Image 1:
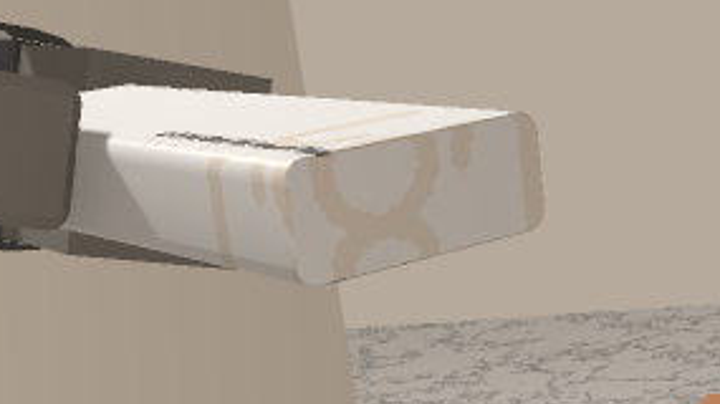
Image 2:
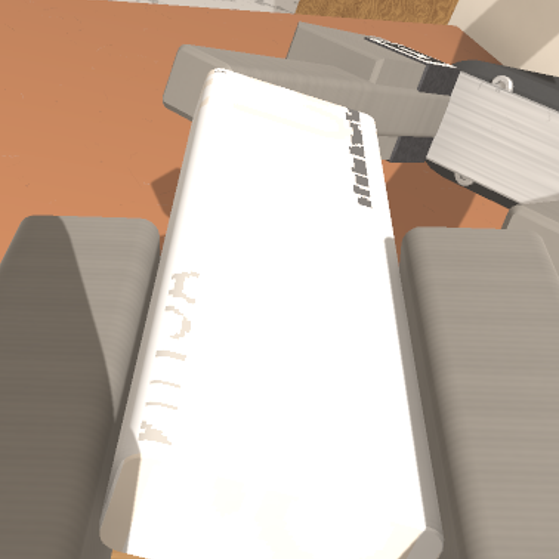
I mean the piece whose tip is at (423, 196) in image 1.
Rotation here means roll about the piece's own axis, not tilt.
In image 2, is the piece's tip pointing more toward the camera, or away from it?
Away
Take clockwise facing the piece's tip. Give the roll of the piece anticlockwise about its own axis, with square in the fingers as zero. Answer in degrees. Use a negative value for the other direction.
+17.1
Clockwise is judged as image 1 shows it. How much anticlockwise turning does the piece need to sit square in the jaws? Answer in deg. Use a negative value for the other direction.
-17.1
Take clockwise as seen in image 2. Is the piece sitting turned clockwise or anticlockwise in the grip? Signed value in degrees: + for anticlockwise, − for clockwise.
-17.1
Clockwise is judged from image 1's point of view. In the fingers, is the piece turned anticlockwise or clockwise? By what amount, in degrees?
Anticlockwise, 17.1 degrees
